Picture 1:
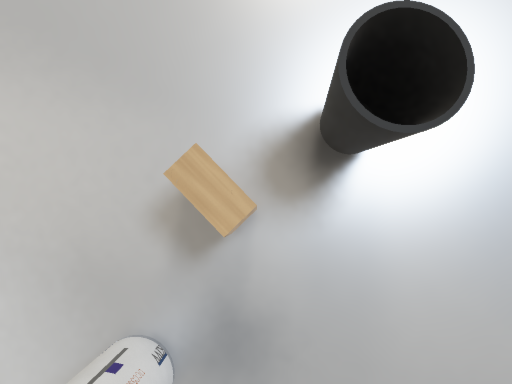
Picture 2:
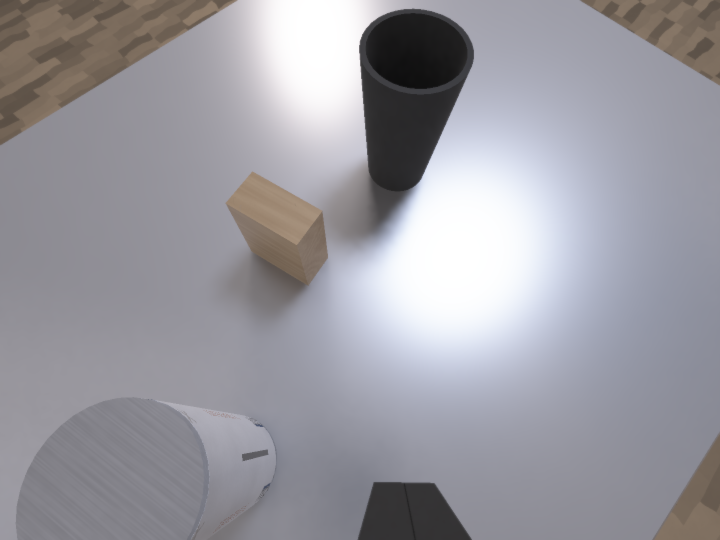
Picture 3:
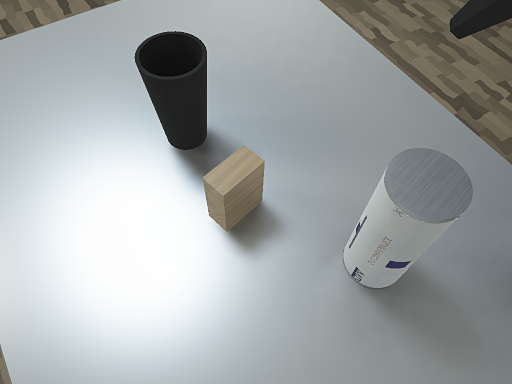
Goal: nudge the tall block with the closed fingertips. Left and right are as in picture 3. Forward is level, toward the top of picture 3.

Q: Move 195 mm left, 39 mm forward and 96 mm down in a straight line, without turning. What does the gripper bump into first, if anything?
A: The cup
